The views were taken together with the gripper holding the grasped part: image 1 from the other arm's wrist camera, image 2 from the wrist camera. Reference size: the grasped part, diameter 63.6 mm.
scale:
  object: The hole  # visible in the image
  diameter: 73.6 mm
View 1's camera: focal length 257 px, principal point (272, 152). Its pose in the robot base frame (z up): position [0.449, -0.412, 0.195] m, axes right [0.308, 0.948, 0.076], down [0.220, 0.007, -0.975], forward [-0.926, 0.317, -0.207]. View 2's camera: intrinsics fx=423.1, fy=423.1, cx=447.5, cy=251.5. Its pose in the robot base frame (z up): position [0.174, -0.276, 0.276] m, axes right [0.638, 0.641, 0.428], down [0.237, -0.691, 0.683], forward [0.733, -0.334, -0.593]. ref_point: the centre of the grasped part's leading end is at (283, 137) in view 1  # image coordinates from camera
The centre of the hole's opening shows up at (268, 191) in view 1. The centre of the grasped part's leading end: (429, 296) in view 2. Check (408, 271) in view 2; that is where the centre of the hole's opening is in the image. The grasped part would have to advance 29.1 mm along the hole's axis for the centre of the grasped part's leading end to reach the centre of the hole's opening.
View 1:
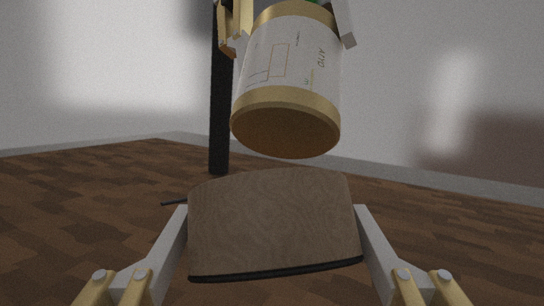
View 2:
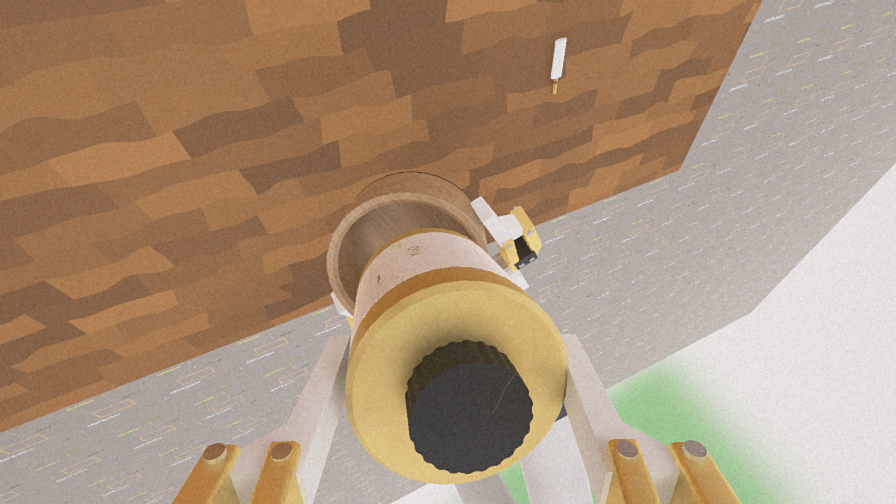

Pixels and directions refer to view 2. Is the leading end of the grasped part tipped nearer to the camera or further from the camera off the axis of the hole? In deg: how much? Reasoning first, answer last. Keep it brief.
Leading end at (429, 296)
50 mm back along its center line: (447, 347)
If it were straight, that would be at (423, 373)
The difference has a component of 25.1 px nearer to the camera
At about 2.34 px/mm, that's 25.1 / 2.34 = 10.7 mm
Its back end leans asin(10.7 / 50) = 12° that way, so its leading end points further from the camera
Answer: further, 12 deg
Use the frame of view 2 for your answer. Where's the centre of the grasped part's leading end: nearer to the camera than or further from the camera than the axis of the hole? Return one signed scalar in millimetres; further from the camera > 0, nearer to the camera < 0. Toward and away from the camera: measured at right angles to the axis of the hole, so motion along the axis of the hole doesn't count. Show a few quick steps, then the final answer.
View 2: leading end at (429, 296), hole at (408, 271)
View 1: leading end at (283, 137), hole at (268, 191)
Let g be the gap along the axis, d the offset away from view 2's camera, and s the offset to the right in view 2
s ≈ 11.5 mm
In view 2 it looks 9.5 mm out along the axis: 0.48 g + 0.88 d - 0.05 s = 9.5
In view 1 it looks 29.3 mm out along the axis: 0.98 g + 0.16 d + 0.14 s = 29.3
Solving: g = 29.0 mm, d = -4.4 mm
Answer: -4.4
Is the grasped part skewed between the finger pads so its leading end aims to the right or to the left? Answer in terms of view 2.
left
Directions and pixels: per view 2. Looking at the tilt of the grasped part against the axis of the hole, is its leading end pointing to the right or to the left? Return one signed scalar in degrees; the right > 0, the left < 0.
-8
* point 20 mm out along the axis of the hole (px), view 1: (264, 157)
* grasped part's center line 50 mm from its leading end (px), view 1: (292, 71)
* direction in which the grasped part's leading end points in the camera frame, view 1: [-0.14, 0.90, -0.41]
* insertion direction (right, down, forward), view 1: [0.11, 0.93, -0.35]
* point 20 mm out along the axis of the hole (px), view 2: (404, 291)
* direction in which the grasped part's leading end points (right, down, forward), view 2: [-0.16, -0.24, 0.96]
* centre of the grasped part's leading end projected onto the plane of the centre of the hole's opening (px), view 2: (431, 266)
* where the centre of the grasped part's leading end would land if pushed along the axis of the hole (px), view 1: (289, 187)
